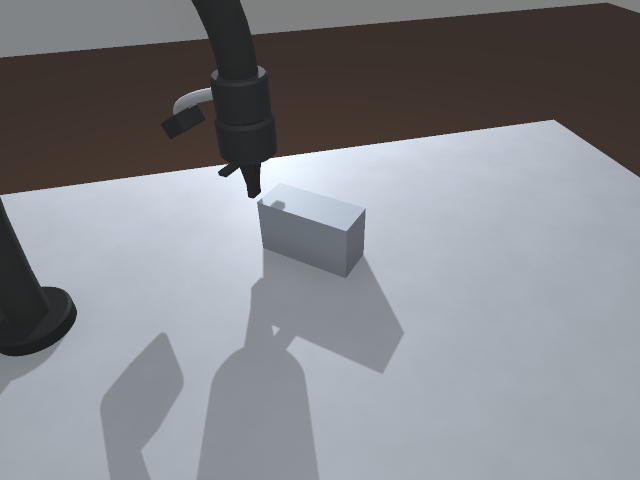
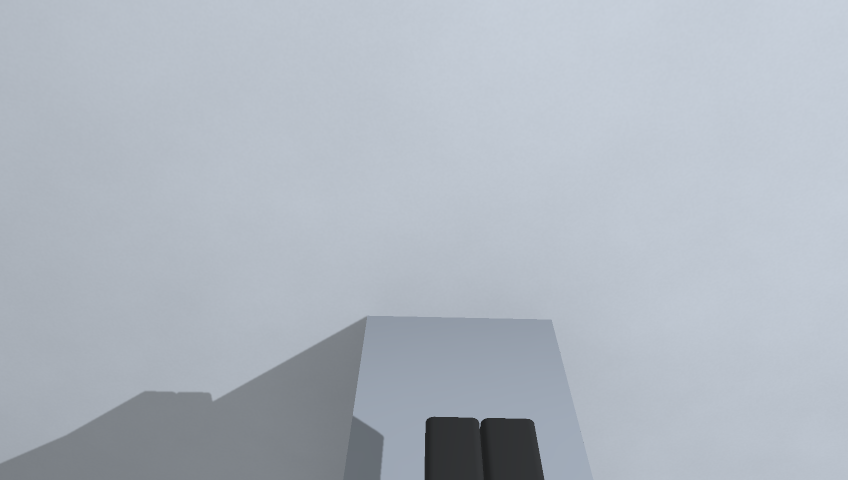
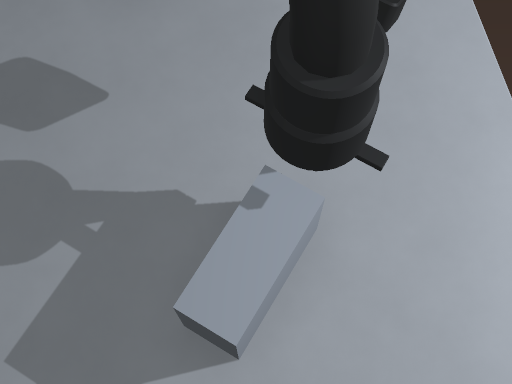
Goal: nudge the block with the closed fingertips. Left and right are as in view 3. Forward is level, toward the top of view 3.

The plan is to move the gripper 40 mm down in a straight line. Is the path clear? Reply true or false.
true
